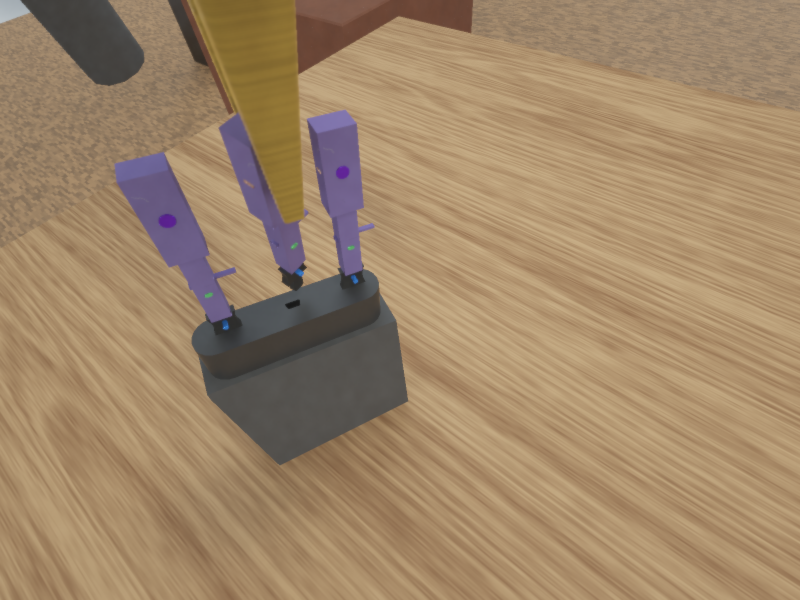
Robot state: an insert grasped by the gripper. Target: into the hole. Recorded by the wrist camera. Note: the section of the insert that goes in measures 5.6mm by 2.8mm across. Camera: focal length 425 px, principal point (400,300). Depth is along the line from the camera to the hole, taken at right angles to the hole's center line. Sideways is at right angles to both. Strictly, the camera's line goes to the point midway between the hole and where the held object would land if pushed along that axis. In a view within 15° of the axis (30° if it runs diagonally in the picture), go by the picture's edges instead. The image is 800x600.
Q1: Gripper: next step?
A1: Tilt the insert's tail end 15 degrees away from the viewer, pivoting on its leading end. Roll it 30 degrees clockwise, as seen from its tail end. Move the insert 3.6 mm to the left and 1.4 mm toward the viewer. Then guide it straight in.
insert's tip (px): (297,286)
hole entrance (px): (293,304)
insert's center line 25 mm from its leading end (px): (288,253)
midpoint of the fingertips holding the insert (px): (279,191)
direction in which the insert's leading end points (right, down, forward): [-0.10, 0.42, 0.90]
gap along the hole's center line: 7.9 mm
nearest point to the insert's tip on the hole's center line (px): (289,291)
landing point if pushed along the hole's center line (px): (301,299)
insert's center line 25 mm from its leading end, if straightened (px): (284,239)
